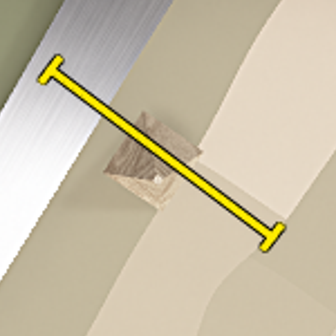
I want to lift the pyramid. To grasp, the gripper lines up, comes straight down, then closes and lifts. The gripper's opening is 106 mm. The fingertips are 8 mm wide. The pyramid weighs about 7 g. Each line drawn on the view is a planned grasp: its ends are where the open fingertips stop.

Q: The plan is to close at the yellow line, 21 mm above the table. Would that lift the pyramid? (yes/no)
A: yes
